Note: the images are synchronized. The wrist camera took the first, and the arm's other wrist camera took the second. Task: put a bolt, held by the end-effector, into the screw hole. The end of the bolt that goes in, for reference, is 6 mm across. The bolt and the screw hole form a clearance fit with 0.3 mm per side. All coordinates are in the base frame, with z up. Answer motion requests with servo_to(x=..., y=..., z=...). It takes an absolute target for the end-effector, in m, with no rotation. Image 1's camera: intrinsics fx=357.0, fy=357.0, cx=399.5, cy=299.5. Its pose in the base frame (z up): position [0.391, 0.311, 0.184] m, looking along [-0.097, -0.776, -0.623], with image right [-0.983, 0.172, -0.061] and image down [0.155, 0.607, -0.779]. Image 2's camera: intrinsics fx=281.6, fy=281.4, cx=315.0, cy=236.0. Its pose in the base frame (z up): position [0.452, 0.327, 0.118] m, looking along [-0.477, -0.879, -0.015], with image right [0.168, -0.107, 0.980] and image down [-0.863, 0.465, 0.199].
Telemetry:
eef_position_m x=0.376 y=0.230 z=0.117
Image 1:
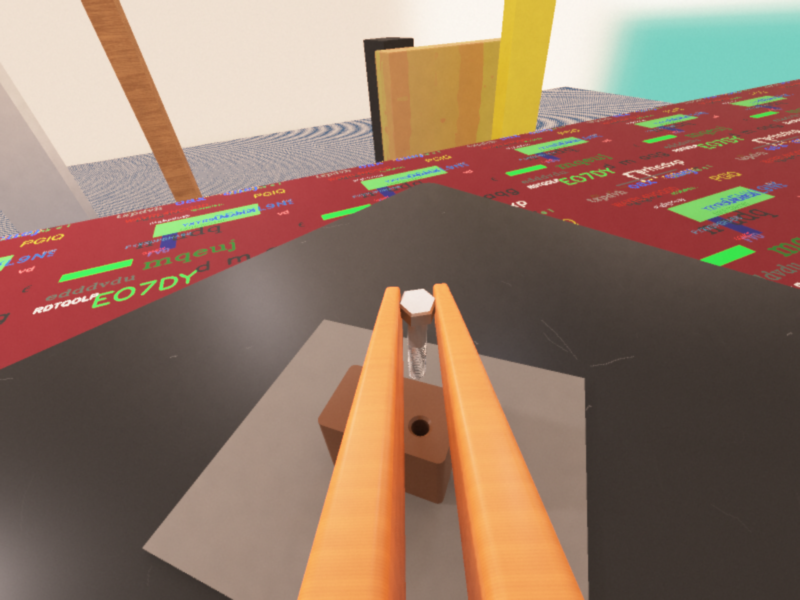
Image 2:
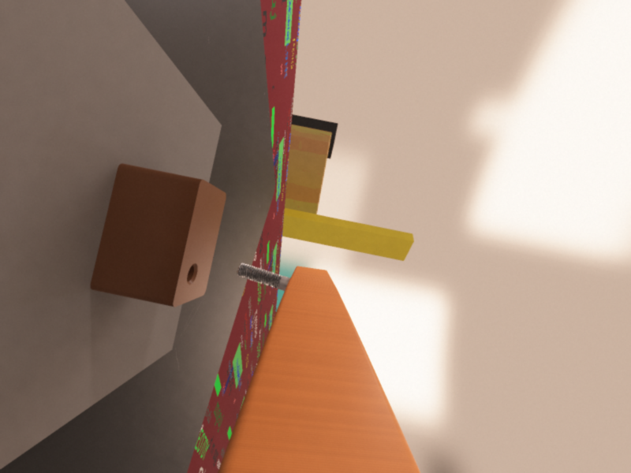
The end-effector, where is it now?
x=0.376 y=0.230 z=0.117
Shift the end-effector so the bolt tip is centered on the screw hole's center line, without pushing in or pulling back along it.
servo_to(x=0.378, y=0.241, z=0.117)
